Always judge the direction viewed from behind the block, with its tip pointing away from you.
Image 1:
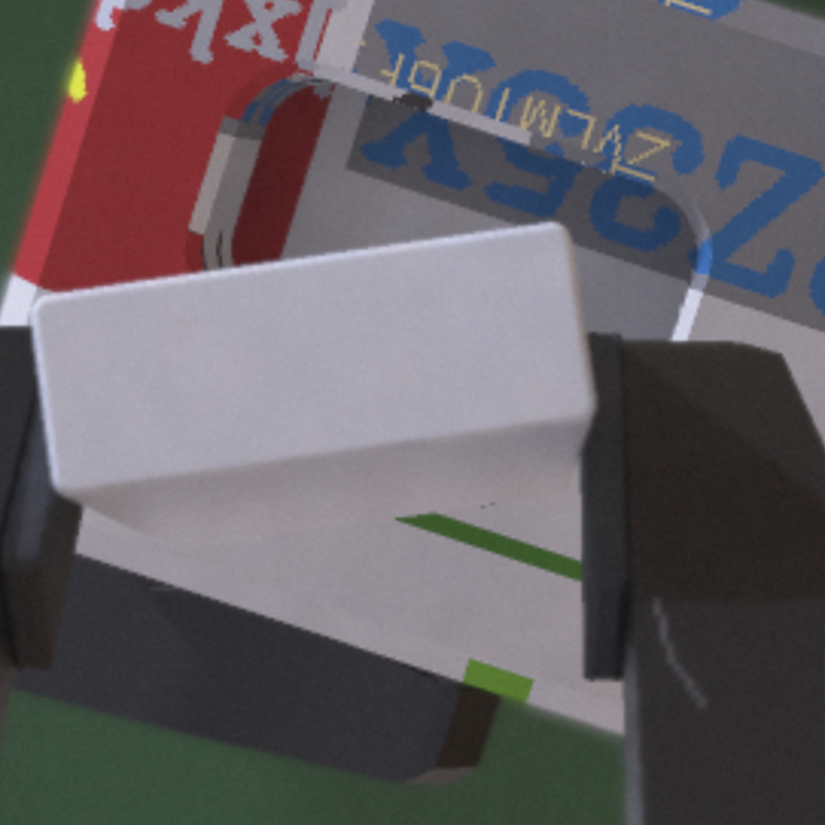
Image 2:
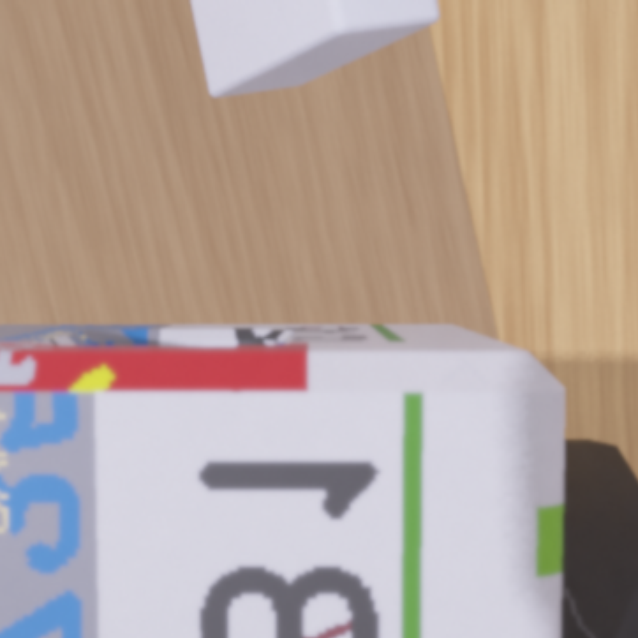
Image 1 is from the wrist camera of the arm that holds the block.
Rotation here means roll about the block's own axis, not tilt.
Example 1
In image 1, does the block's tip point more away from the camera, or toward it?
Away
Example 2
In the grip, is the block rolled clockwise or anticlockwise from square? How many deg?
Anticlockwise, 10°
